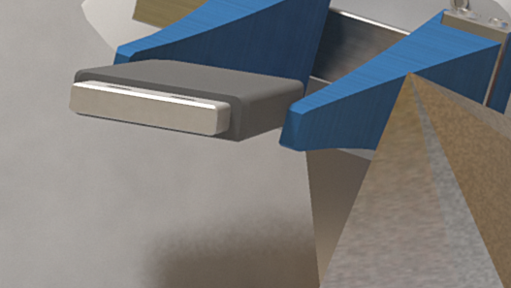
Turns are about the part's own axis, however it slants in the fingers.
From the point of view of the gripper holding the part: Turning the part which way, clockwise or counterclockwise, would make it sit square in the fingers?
counterclockwise
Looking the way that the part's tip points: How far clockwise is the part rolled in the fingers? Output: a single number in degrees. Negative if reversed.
9
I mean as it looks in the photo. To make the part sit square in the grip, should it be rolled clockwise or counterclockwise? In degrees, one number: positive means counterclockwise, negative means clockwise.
-9
